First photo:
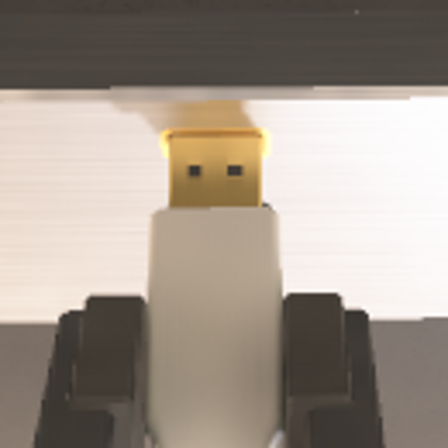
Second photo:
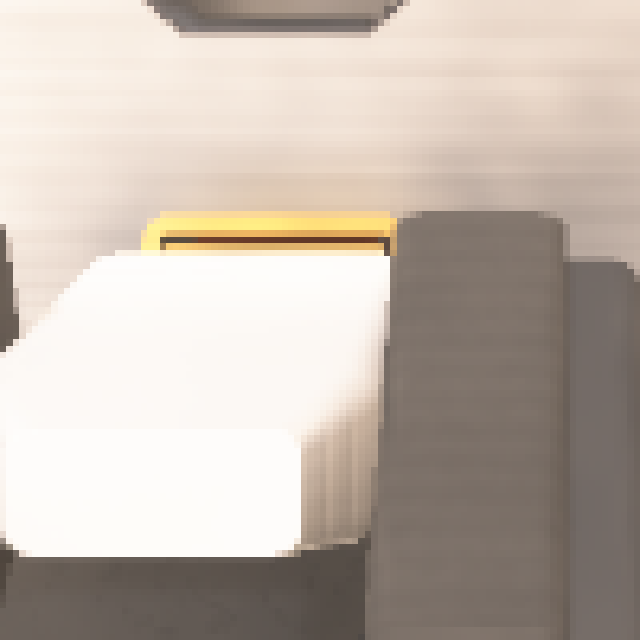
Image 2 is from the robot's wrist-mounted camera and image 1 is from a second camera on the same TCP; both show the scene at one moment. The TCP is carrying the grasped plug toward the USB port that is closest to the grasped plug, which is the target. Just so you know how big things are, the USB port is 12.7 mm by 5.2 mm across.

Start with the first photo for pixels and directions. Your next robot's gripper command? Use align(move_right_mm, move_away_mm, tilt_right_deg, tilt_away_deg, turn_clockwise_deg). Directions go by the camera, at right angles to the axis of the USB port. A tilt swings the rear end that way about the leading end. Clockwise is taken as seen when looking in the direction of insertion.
align(0.0, 0.2, 0, 0, 0)
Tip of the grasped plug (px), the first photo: [215, 143]
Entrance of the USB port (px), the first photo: [215, 143]
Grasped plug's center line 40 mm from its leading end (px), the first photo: [214, 419]
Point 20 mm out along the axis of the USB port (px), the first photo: [215, 275]
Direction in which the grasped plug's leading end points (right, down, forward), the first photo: [-0.01, -0.90, 0.43]
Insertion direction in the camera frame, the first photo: [-0.01, -0.90, 0.43]
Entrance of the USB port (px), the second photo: [275, 278]
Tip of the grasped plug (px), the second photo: [275, 283]
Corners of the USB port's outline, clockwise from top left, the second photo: [159, 231], [390, 231], [390, 326], [160, 325]
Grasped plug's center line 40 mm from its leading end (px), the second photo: [176, 450]
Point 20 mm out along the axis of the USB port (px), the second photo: [232, 349]
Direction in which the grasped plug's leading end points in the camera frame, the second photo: [0.00, -0.01, 1.00]
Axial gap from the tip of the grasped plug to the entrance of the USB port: 0.2 mm
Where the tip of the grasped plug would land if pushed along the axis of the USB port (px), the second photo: [275, 283]
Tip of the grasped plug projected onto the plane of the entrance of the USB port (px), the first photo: [215, 142]
